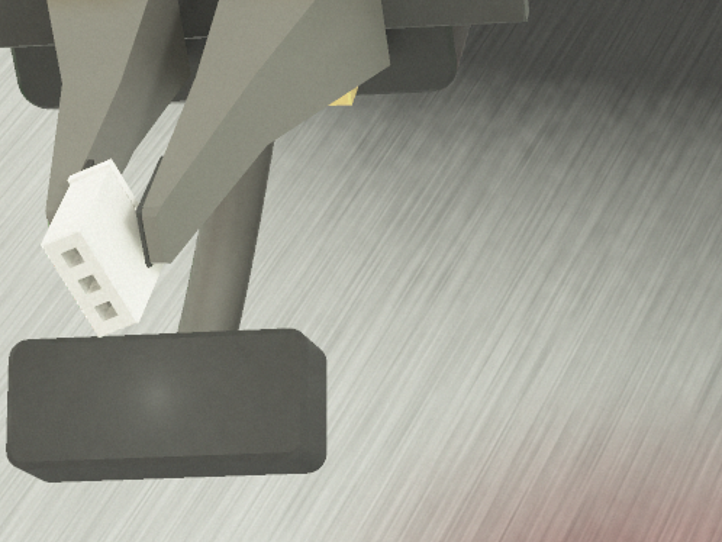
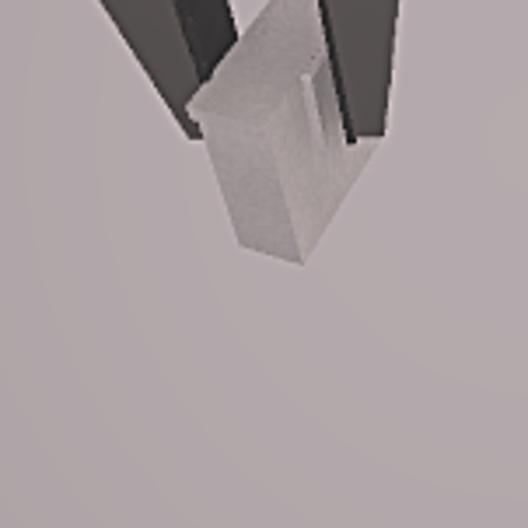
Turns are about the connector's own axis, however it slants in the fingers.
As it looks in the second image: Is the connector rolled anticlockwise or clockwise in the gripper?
Clockwise
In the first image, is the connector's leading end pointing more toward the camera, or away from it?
Toward
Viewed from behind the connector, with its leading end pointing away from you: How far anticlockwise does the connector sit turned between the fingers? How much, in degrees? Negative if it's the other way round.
-20
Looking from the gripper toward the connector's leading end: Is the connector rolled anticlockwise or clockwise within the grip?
Clockwise
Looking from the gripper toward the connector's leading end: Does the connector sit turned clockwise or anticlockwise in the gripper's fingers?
Clockwise
